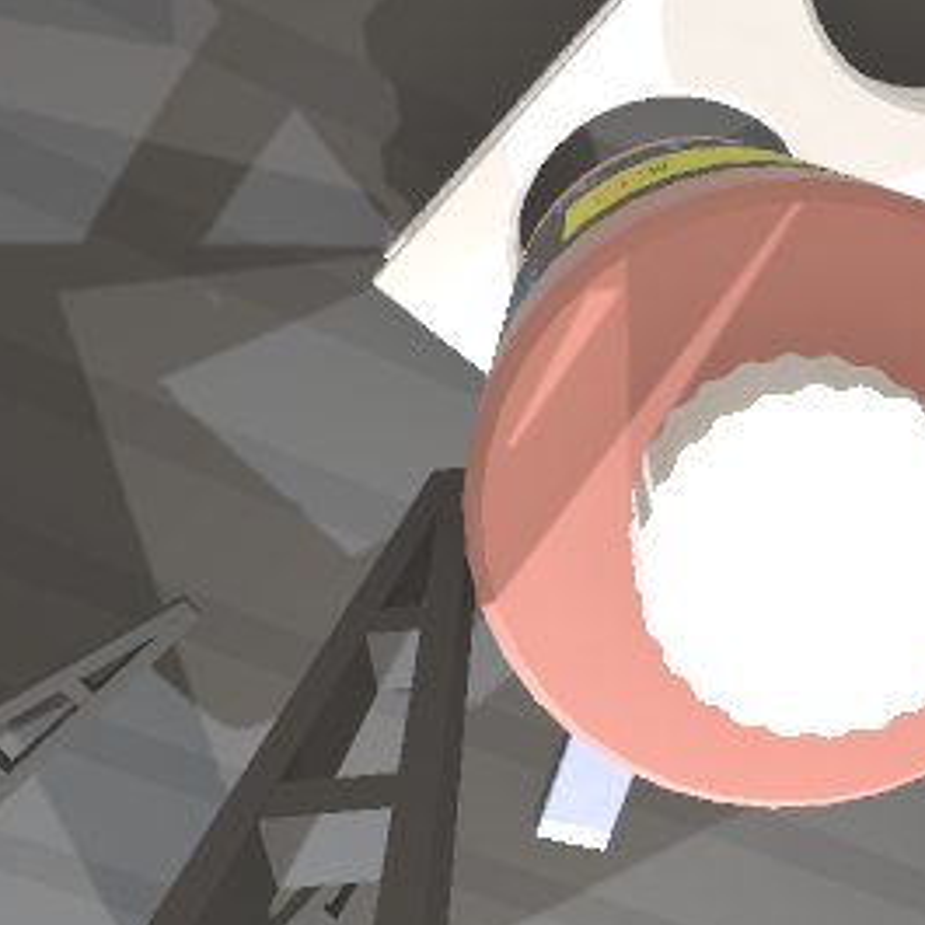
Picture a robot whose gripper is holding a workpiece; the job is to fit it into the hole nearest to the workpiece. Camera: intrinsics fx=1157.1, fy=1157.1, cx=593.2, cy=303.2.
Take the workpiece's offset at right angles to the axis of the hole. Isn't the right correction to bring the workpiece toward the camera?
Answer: No
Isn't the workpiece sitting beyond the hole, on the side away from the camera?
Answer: No
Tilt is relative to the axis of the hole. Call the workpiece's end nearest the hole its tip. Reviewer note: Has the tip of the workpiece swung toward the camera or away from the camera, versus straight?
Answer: The tip has swung 9° away from the camera.
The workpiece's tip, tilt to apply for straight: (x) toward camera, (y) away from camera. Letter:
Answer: x
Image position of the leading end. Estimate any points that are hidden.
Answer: [693, 321]
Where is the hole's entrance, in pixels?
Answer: [670, 252]
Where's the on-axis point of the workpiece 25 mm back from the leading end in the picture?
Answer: [710, 352]
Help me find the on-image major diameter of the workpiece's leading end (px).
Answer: 345
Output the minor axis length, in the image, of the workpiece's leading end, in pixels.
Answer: 333
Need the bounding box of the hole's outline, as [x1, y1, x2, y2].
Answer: [515, 98, 825, 394]
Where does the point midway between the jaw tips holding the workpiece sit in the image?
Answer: [767, 461]
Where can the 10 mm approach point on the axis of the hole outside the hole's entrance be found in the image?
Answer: [675, 267]
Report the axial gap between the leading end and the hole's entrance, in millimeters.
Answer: 46.5
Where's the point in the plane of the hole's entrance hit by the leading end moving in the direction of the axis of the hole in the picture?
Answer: [670, 243]
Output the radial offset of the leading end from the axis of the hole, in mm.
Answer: 2.1
